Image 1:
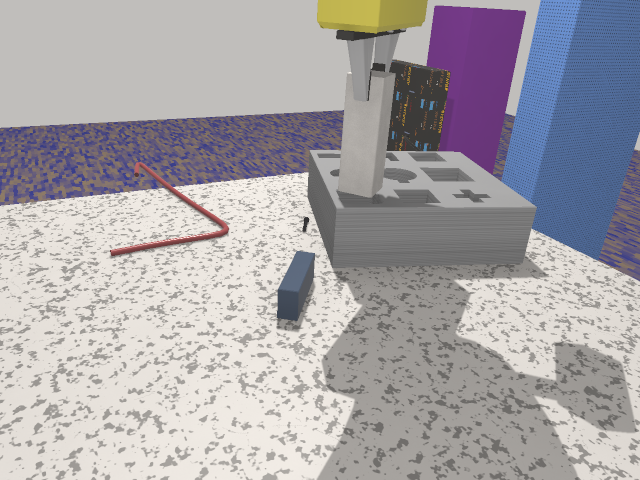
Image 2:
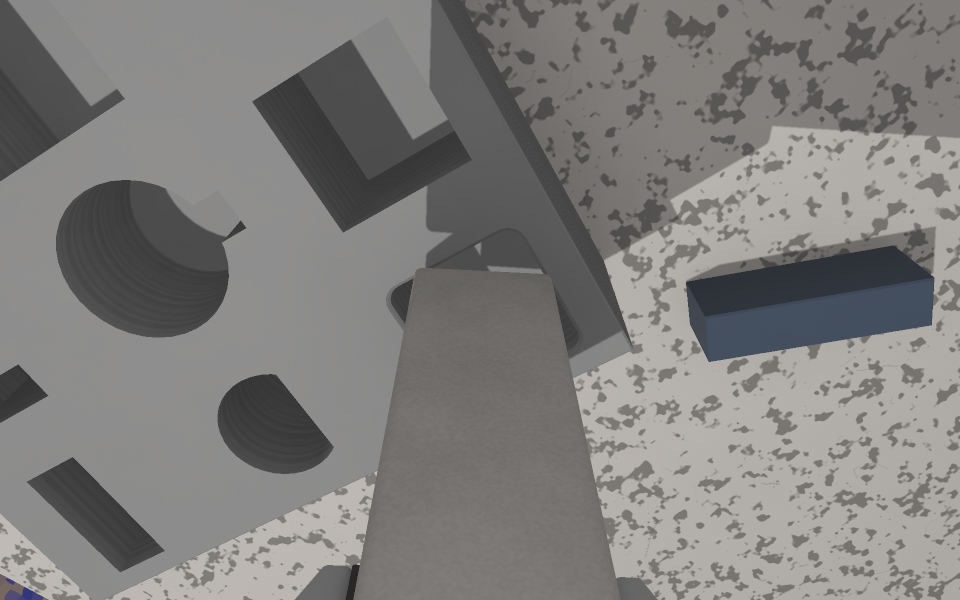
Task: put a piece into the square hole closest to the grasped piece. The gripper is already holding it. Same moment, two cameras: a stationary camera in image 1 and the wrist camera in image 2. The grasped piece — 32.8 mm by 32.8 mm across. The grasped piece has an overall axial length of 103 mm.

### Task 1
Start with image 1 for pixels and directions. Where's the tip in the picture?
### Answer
(360, 188)

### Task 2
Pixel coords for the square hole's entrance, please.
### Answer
(359, 196)

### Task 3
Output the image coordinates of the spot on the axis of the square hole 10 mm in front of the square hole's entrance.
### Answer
(360, 185)

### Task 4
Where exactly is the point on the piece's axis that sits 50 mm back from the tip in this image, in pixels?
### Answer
(365, 135)

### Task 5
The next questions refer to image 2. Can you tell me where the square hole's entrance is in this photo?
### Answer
(485, 320)

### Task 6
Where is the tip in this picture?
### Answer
(479, 332)

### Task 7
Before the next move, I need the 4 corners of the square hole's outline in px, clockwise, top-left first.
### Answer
(383, 295), (514, 225), (584, 344), (459, 405)

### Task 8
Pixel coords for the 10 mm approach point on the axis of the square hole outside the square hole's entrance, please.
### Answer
(485, 339)

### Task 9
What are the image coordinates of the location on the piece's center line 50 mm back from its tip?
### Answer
(480, 456)

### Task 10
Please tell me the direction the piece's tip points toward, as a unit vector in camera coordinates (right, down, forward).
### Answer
[0.00, -0.43, 0.90]

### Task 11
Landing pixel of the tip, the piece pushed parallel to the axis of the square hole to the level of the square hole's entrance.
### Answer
(480, 319)

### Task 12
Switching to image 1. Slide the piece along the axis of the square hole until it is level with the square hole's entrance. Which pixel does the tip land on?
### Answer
(359, 195)

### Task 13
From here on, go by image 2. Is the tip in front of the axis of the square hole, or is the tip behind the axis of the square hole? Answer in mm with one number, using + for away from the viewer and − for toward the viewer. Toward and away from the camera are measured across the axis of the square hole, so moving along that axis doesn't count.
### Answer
-0.2

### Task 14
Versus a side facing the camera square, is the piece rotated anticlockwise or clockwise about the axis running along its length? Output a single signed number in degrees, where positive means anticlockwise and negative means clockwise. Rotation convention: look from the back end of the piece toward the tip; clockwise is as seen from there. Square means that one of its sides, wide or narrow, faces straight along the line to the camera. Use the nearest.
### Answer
-3

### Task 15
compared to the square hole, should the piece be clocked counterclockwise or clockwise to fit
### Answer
counterclockwise

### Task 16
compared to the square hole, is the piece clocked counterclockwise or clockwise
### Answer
clockwise

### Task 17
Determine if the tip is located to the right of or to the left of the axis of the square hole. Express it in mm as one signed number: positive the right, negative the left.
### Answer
-1.3

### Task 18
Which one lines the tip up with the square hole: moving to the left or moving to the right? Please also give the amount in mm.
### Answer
right, 1.3 mm

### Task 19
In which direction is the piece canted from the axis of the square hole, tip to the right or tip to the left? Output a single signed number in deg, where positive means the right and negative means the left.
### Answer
-1

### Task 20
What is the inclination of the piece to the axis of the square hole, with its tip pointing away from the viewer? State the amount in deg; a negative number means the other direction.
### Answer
1
